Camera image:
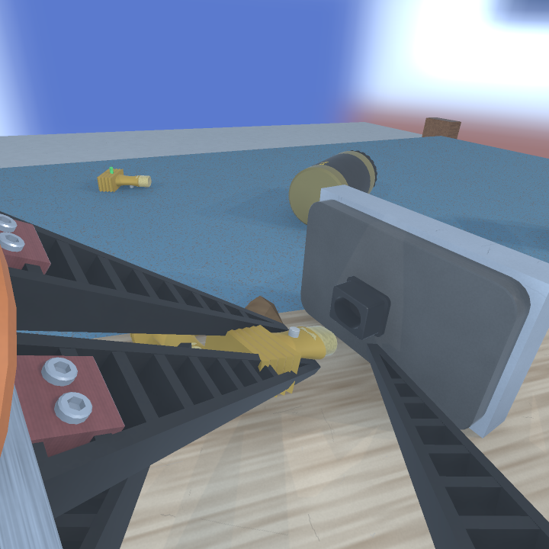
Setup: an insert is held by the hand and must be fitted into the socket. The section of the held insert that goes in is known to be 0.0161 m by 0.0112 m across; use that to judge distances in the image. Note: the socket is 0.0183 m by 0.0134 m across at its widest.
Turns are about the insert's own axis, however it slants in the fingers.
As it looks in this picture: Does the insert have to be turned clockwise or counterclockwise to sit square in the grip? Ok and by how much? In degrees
Clockwise, 18.9°

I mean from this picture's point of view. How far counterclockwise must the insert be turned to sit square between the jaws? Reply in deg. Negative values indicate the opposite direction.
-18.9

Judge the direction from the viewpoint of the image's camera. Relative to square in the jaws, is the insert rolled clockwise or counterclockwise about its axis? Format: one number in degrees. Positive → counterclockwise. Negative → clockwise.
18.9

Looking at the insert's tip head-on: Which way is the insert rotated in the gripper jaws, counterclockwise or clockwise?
Clockwise
